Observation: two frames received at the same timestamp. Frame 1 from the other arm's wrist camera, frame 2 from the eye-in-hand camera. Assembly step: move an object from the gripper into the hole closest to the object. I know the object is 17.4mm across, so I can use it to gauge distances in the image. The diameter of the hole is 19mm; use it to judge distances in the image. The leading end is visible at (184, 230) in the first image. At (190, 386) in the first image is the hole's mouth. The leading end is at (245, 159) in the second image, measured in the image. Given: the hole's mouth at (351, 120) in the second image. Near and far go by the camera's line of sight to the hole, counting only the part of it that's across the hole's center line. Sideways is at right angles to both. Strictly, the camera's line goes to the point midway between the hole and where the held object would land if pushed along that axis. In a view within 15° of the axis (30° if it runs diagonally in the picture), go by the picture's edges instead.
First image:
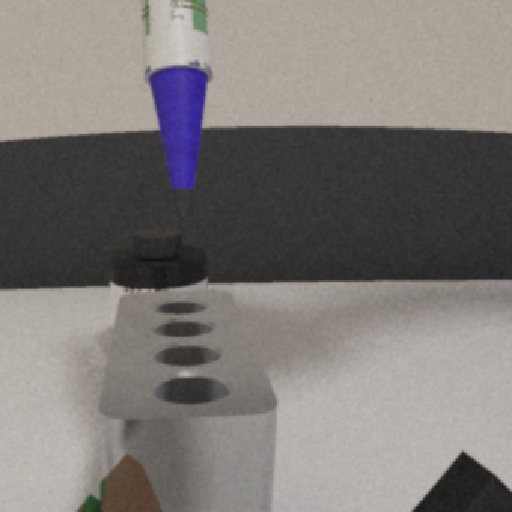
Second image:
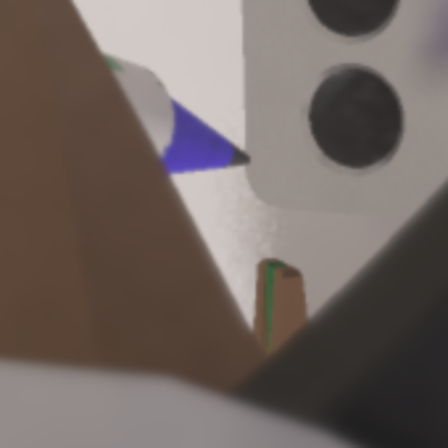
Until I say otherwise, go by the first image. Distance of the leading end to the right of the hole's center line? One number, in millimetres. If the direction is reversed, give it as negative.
-0.6

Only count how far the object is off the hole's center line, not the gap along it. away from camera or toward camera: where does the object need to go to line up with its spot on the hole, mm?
toward camera, 0.9 mm

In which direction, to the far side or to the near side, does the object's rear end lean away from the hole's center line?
far side

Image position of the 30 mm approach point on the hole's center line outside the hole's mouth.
(188, 271)

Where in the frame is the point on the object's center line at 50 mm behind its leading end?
(176, 39)

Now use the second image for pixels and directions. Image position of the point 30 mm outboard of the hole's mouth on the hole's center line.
(277, 152)

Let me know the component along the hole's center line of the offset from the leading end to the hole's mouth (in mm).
40.0 mm

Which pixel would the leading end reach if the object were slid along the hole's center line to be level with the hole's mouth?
(348, 115)

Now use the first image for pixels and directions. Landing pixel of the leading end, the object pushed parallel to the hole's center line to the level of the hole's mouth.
(188, 385)
